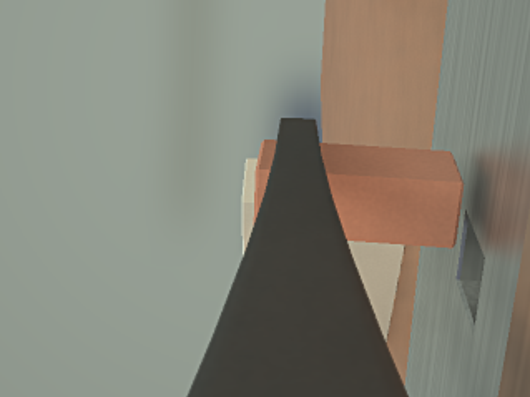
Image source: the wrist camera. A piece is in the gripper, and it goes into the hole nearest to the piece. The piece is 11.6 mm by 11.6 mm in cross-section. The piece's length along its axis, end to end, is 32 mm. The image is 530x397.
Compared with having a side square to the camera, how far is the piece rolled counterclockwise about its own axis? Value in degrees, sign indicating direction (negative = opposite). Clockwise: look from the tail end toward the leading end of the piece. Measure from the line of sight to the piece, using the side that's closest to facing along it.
-27
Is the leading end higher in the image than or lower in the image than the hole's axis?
Higher
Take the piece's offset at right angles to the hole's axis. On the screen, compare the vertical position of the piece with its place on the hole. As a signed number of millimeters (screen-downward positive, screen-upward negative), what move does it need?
+11.2 mm
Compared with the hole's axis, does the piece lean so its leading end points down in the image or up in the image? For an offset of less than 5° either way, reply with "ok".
ok
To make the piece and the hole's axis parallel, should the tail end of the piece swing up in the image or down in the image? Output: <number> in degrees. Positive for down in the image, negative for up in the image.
2
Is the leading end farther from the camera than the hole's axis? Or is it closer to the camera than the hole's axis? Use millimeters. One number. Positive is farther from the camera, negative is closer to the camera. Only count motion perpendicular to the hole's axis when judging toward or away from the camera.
1.6
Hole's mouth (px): x=469, y=270
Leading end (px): x=454, y=198
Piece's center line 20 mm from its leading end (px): x=331, y=190
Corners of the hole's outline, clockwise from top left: x=465, y=213, x=483, y=258, x=473, y=330, x=456, y=279
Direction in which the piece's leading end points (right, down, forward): [1.00, 0.06, -0.05]
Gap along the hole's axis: 1.9 mm
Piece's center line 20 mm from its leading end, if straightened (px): x=331, y=193
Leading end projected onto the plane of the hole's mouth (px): x=466, y=198
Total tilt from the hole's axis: 2°
